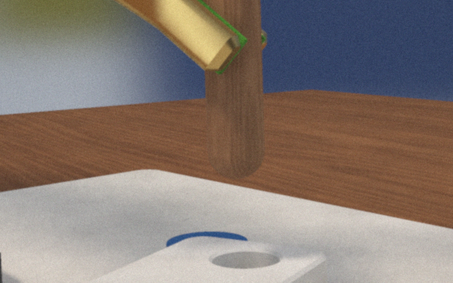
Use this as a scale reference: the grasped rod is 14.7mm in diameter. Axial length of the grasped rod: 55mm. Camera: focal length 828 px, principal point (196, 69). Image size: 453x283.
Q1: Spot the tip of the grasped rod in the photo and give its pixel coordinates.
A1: (236, 178)
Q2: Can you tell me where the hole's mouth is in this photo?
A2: (245, 257)
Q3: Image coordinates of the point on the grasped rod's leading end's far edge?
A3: (236, 177)
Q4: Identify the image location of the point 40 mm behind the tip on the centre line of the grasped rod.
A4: (232, 21)
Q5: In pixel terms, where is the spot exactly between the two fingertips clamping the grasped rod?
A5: (243, 56)
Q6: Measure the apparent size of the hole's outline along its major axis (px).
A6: 68 px
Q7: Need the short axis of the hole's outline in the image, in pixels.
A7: 19 px
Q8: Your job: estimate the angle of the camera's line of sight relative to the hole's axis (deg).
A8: 74 deg
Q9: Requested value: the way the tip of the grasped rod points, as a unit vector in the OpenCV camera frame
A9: [0.03, 1.00, 0.05]
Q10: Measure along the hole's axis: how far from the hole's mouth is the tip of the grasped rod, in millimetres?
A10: 22 mm
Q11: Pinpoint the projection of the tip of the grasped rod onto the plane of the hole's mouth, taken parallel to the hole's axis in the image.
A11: (239, 264)
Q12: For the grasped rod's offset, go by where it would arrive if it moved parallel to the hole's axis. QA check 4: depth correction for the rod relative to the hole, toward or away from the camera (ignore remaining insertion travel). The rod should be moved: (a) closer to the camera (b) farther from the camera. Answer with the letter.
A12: b
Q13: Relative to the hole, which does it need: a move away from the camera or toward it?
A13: away
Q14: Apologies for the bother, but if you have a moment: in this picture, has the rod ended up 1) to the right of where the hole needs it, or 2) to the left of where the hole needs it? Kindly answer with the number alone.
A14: 2
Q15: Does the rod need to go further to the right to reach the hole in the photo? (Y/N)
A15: Y
